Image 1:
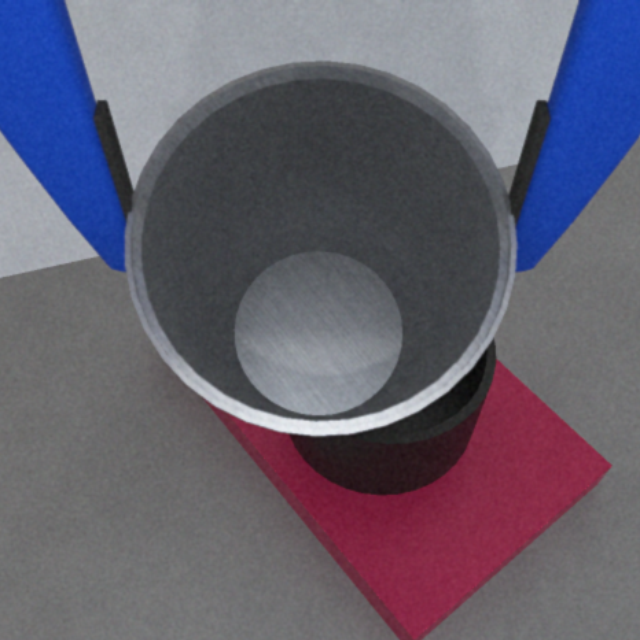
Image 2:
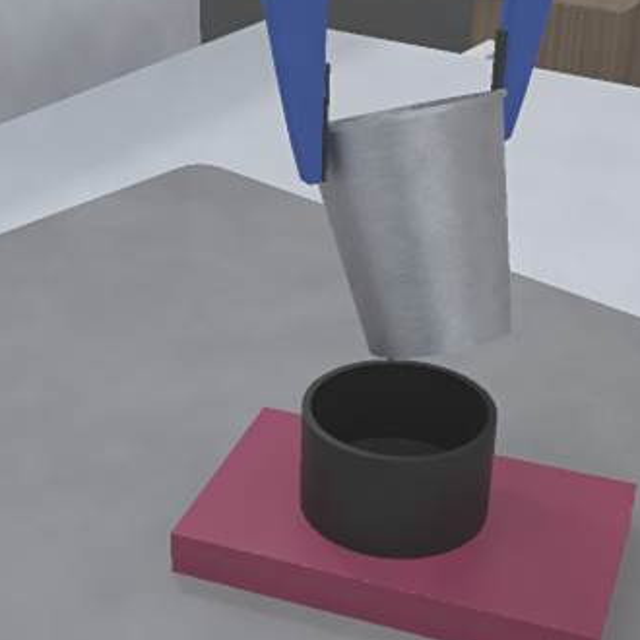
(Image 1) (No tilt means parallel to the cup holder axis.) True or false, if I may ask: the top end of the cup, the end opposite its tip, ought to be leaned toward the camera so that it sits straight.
False
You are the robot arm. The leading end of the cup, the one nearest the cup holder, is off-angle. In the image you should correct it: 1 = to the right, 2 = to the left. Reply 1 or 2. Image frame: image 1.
1
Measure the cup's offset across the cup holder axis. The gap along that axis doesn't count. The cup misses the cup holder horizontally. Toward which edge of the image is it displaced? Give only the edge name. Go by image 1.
left
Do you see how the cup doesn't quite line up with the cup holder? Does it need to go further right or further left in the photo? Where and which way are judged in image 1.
It needs to go further right.
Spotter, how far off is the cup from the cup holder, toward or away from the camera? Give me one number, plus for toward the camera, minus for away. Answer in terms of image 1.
+8.3 mm
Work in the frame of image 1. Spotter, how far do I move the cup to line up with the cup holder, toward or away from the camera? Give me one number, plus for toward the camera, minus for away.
-8.3 mm
